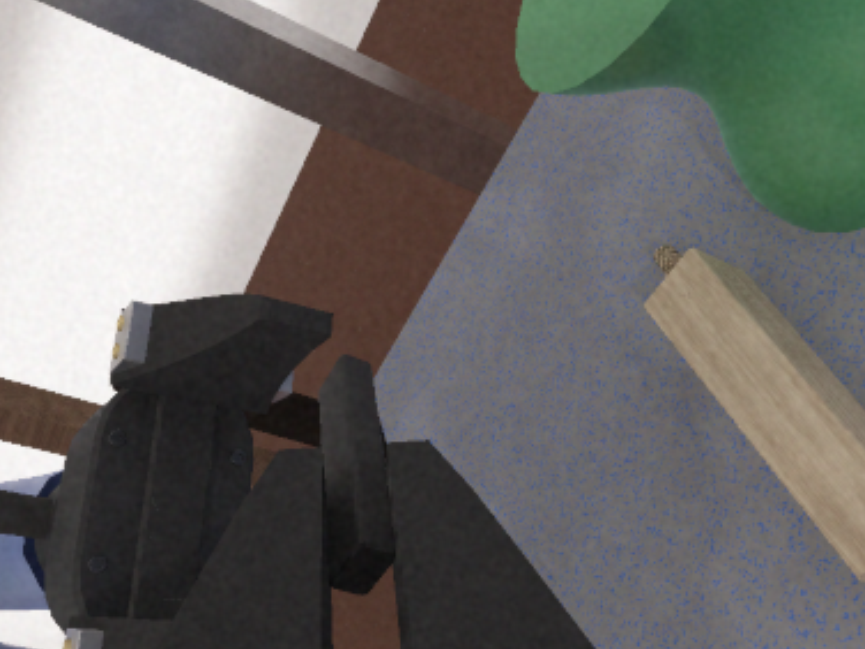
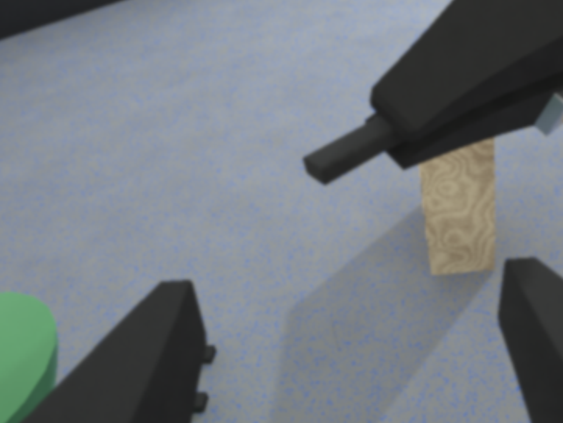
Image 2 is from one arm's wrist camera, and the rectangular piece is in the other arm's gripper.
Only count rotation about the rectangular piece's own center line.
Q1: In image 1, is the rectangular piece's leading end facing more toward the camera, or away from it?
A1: Away
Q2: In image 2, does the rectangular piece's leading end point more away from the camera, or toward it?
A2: Toward
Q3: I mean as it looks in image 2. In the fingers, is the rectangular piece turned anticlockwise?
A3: Yes
